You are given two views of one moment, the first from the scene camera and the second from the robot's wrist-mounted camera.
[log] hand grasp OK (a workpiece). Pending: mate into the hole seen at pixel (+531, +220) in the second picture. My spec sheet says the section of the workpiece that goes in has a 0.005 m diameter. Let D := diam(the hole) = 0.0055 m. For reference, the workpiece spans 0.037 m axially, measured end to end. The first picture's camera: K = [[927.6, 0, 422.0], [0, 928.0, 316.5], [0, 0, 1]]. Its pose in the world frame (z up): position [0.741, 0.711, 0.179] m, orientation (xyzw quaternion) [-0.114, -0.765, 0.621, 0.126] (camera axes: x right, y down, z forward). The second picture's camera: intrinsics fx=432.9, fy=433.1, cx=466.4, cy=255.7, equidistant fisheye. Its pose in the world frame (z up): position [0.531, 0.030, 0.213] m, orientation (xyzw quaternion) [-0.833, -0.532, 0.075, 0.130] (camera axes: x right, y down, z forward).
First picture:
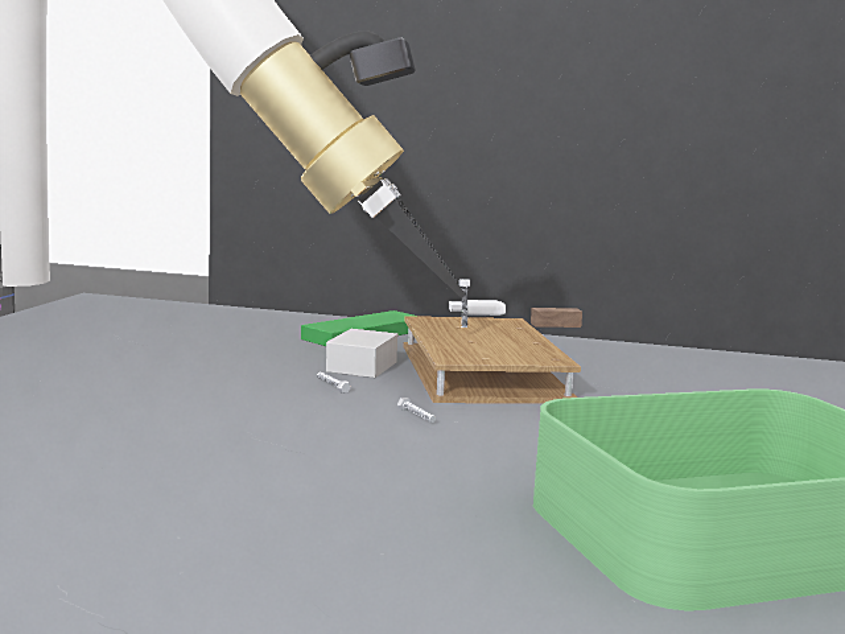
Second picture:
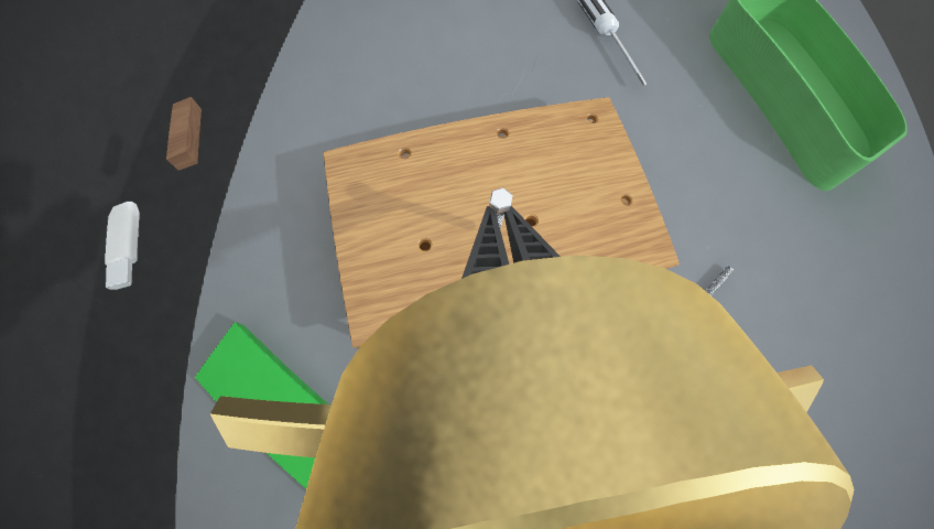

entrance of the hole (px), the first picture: [471, 342]
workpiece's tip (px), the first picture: [464, 327]
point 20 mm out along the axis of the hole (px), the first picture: [473, 315]
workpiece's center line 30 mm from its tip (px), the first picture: [464, 288]
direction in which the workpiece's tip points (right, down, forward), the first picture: [0.01, 0.98, 0.18]
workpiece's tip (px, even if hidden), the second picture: [495, 227]
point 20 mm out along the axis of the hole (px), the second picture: [538, 202]
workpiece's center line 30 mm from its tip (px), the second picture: [500, 204]
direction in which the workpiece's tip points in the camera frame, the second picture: [0.00, 0.23, 0.97]
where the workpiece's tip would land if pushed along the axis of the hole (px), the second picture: [494, 233]
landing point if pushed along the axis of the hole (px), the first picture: [464, 336]
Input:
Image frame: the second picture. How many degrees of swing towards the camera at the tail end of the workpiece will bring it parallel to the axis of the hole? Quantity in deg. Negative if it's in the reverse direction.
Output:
-4
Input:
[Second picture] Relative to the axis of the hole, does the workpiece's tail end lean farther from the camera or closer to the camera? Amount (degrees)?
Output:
closer, 4°
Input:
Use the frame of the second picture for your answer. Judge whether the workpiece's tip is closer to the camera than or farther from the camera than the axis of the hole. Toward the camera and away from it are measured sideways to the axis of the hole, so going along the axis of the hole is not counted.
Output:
closer
